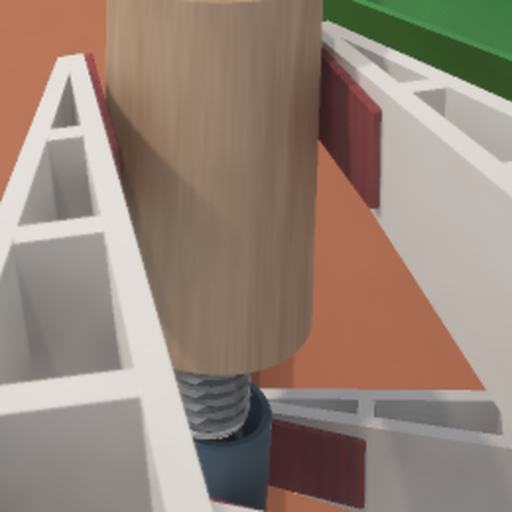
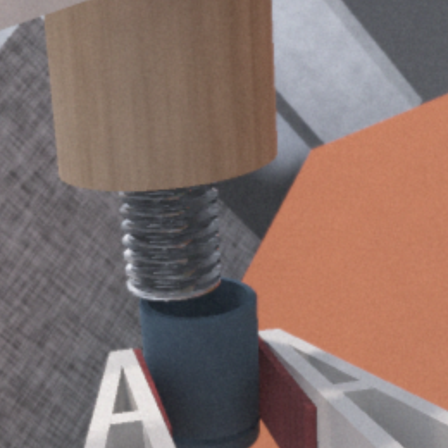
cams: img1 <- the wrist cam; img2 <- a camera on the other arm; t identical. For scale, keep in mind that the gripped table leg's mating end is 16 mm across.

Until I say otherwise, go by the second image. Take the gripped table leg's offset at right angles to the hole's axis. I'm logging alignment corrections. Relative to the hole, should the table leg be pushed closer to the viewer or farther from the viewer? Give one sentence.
It should be pushed closer to the viewer.
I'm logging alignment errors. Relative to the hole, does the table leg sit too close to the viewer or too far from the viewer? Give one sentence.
It sits too far from the viewer.
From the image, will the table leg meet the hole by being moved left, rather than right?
No
